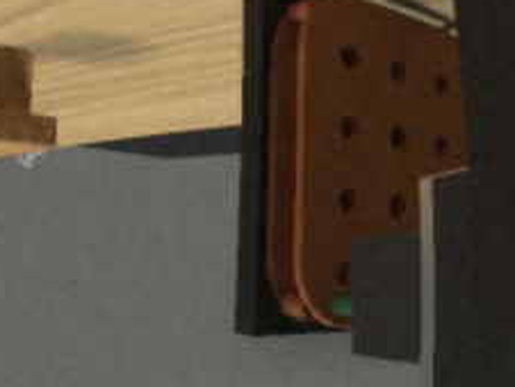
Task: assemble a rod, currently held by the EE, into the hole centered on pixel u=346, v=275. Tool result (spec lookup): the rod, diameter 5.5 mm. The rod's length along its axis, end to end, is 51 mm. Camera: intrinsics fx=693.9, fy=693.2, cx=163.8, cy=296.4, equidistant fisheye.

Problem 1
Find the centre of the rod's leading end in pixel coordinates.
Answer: (339, 302)
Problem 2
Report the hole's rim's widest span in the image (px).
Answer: 26
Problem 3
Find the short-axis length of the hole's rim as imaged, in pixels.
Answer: 18
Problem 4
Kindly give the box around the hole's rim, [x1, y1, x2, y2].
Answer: [336, 263, 355, 288]
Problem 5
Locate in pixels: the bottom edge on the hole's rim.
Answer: (344, 288)
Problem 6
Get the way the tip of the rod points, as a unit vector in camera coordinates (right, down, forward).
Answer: [-0.27, 0.00, 0.96]
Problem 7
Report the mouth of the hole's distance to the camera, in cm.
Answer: 16.9 cm
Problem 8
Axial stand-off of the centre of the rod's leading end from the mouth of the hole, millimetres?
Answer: 0.8 mm
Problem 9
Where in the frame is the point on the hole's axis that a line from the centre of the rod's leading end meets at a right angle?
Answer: (348, 276)
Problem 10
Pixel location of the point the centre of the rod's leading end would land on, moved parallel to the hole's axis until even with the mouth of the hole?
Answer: (336, 302)
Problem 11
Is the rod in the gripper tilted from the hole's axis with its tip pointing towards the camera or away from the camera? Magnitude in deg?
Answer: Hard to tell from this view: probably between 15° towards and 20° away. A closer look or another angle would help.
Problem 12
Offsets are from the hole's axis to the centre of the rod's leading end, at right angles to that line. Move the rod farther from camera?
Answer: Yes
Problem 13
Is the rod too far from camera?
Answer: No
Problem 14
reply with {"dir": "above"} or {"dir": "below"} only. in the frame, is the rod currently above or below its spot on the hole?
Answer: {"dir": "below"}
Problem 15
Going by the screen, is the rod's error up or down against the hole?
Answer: The error is down on the screen.
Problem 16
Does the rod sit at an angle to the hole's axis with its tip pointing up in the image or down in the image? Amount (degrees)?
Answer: Can't tell exactly from this view: somewhere between 8° up and 23° down. I'd look again from closer, or from another side.
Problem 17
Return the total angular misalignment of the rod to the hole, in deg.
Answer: 14
